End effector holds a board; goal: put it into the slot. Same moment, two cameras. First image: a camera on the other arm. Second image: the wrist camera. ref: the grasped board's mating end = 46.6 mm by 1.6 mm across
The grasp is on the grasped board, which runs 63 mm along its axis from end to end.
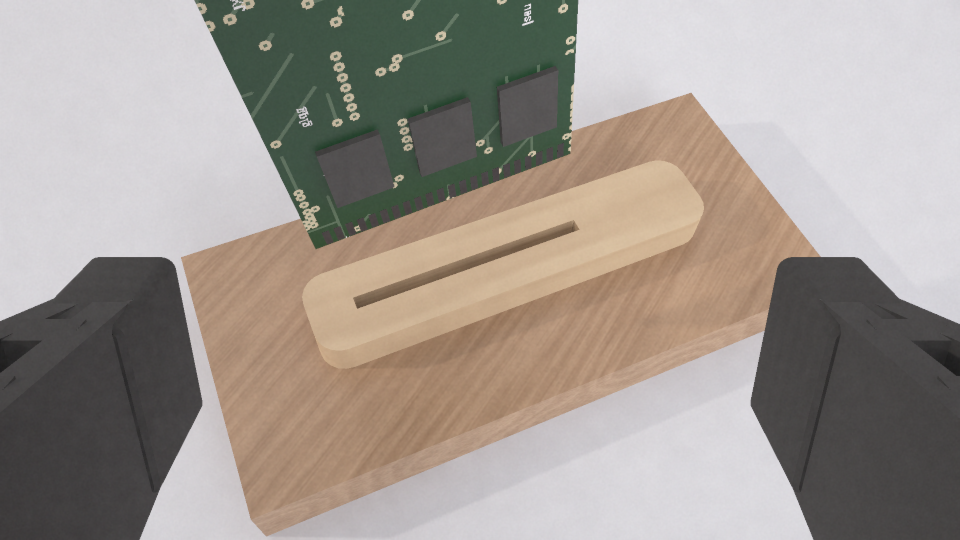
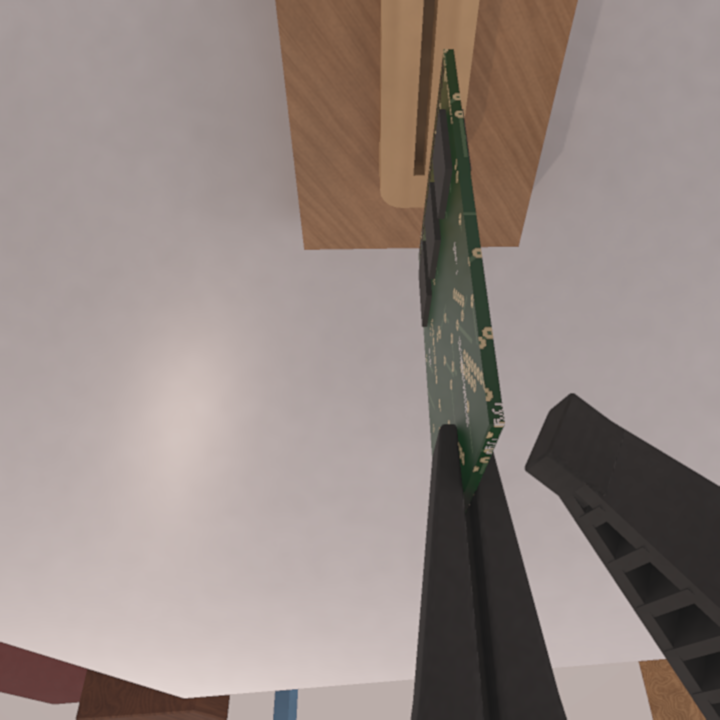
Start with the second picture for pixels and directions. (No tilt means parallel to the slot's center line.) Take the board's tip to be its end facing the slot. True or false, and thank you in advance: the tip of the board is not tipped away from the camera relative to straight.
True
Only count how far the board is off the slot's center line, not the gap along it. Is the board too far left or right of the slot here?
left
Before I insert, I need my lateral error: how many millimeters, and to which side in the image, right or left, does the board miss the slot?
0.8 mm, left
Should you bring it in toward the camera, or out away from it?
In toward the camera
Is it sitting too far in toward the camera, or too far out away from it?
Too far out away from it
